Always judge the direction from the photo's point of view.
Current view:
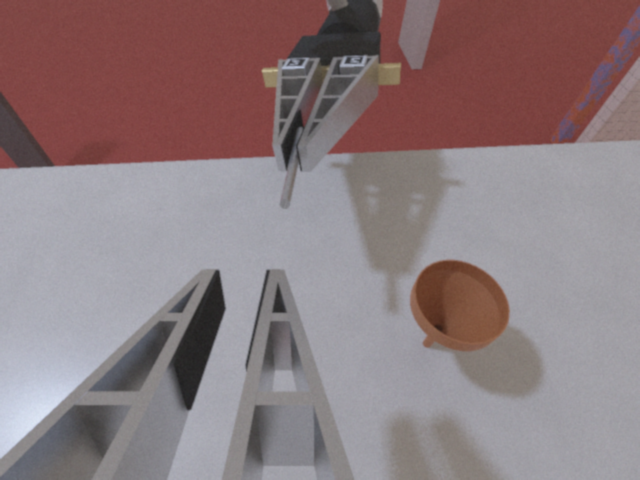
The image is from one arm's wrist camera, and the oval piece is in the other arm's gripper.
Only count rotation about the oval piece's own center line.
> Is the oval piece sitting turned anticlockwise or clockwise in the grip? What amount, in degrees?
Clockwise, 22°

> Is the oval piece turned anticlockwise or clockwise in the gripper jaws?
Clockwise
